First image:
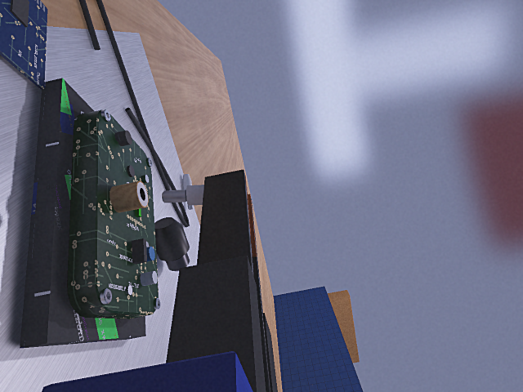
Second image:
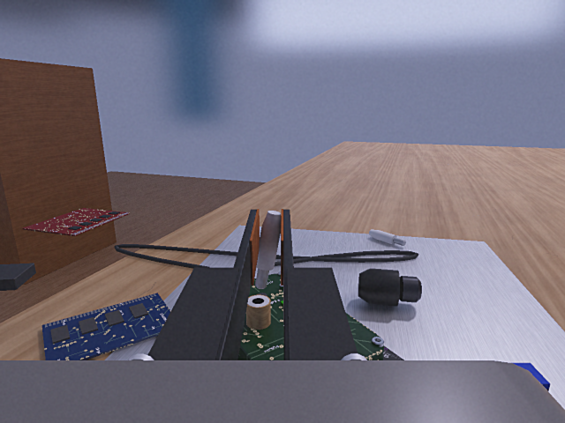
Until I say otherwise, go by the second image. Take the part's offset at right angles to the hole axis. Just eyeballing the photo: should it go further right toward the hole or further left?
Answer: It should go further left.
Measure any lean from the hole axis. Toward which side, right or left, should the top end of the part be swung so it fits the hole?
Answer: left
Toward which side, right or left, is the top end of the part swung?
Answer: right
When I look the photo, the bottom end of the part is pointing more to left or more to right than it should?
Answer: left
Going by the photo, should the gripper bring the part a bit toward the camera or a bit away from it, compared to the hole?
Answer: A bit away from the camera, 3 mm.
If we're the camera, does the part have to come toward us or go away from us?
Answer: away from us
